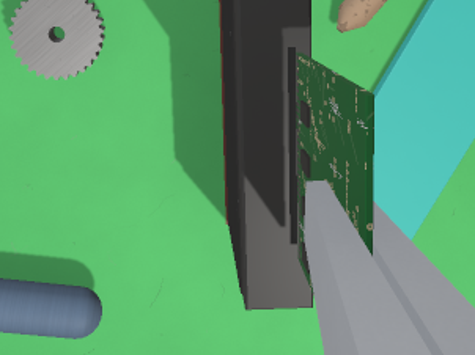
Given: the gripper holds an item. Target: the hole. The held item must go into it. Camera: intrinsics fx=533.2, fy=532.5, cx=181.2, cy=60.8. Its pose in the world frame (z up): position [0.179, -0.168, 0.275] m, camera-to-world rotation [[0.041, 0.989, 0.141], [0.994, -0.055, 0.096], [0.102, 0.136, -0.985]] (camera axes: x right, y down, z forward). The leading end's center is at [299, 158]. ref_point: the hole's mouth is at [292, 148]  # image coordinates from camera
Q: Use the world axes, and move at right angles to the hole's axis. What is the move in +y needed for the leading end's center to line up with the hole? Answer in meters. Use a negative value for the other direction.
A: 0.0000

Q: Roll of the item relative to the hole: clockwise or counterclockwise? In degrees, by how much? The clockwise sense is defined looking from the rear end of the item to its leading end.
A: 0 degrees

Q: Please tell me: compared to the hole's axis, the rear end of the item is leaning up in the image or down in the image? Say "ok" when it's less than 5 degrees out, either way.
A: ok

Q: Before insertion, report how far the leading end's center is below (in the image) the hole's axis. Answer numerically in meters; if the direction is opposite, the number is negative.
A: 0.0000

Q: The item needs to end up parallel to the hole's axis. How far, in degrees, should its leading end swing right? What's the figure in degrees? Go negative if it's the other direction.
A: 0

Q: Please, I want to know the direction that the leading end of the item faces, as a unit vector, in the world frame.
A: [0.00, 0.11, -0.99]

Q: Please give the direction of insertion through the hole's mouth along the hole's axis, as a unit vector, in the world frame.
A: [0.00, 0.11, -0.99]

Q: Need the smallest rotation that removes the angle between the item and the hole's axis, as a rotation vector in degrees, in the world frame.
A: [0, 0, 0]
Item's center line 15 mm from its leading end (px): [311, 175]
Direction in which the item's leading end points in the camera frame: [0.01, -0.14, 0.99]
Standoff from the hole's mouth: 0.0103 m
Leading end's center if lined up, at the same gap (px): [299, 158]
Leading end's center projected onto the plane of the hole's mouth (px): [292, 148]
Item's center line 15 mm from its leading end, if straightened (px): [311, 175]
